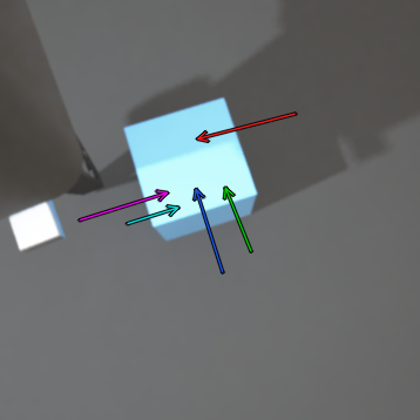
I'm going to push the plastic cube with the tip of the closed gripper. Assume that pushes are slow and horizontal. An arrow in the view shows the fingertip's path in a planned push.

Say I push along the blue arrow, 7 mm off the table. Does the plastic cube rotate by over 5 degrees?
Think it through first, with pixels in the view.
The push goes from (222, 272) to (196, 189).
In the view, it goes mostly up.
The center of mass is at (192, 175). Projected to the push's height, it's at (194, 183).
The push's line passes through the center of mass.
Pushing up, through the center of mass, slides it with almost no turn.
Answer: No
